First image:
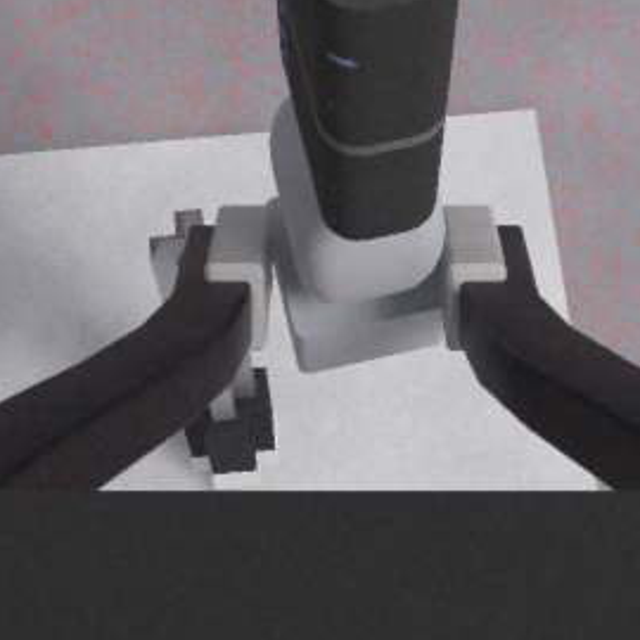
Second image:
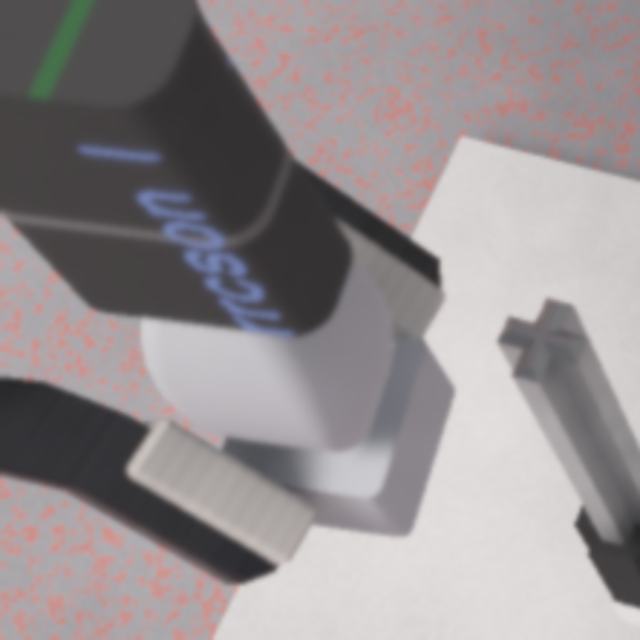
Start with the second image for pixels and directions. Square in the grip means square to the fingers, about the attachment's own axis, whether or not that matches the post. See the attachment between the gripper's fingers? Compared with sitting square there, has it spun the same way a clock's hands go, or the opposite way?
It has spun the opposite way to a clock's hands, by 13°.
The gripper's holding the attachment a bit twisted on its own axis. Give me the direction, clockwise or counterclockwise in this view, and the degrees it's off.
Counterclockwise, 13°
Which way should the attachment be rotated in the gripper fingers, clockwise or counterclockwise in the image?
Clockwise
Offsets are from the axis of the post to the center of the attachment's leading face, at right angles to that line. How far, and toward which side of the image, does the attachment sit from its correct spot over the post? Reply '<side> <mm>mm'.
left 14.5mm
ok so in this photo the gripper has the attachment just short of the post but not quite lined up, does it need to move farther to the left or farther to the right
farther to the right
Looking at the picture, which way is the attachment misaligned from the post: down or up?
Down
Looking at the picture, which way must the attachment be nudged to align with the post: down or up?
Up
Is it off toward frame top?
No
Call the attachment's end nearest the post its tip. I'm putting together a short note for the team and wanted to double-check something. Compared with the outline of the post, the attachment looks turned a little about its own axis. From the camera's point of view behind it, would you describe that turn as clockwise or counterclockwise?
Counterclockwise
